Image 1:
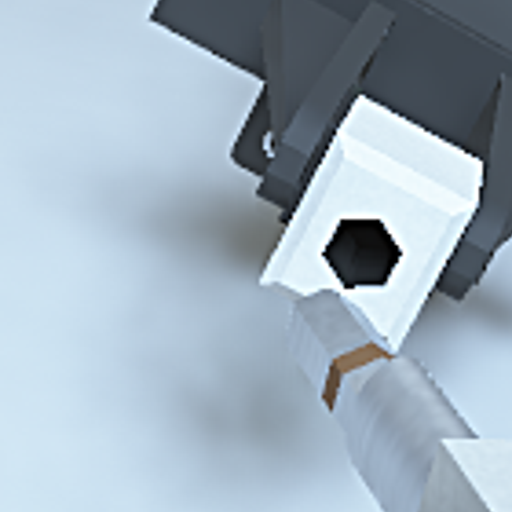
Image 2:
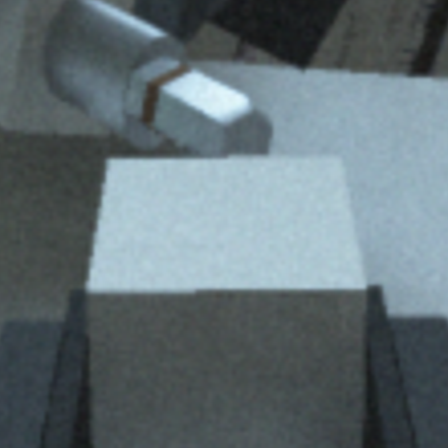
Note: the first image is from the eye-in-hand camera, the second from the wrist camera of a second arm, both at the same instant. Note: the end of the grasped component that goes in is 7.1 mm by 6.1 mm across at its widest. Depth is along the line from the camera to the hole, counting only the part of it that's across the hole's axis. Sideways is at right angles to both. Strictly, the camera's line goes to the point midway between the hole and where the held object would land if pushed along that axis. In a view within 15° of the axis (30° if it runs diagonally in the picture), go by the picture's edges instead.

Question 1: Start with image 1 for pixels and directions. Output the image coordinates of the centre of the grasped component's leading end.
[317, 316]
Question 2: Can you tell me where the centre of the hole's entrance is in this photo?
[362, 254]
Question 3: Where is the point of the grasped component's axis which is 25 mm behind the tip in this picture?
[433, 480]
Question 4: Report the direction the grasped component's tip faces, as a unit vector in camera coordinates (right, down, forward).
[-0.47, -0.52, 0.72]
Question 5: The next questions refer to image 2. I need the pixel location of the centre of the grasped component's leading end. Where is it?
[246, 142]
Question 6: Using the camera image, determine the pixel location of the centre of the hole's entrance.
[227, 278]
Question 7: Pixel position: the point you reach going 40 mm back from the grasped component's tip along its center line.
[44, 30]
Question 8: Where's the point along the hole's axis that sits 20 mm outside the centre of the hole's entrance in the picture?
[226, 177]
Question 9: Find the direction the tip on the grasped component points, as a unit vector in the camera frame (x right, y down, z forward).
[0.52, 0.28, -0.81]
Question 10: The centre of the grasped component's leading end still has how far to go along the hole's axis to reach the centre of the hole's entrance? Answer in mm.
26 mm
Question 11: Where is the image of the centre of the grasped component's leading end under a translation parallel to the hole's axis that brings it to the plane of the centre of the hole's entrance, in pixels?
[252, 269]
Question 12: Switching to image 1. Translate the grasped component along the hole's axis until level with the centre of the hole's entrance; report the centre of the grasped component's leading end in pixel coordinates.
[349, 240]
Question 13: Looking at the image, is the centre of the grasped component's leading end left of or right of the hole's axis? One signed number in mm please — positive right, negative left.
-2
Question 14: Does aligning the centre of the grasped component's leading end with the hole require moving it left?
no
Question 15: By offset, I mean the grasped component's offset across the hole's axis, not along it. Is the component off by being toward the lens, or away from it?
Toward the lens, 1 mm.
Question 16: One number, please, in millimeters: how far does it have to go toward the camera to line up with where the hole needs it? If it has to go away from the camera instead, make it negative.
-1 mm
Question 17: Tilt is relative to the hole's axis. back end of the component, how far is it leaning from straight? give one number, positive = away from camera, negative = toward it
+4°
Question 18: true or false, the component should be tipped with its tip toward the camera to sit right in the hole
false
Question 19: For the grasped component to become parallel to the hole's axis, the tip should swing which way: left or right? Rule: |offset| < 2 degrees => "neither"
right
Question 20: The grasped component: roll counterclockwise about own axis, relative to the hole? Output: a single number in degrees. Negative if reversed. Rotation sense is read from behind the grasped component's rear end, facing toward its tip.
14
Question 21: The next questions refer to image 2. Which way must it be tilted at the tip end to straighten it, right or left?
left
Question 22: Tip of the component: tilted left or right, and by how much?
Right by 30°
